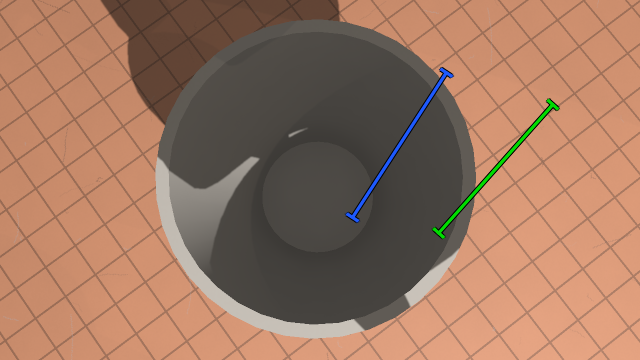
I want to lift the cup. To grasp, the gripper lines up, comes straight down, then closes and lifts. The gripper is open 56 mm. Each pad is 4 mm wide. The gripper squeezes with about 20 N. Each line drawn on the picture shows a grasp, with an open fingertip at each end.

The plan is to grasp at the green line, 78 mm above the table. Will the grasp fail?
Yes.

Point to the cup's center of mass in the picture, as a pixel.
(317, 189)
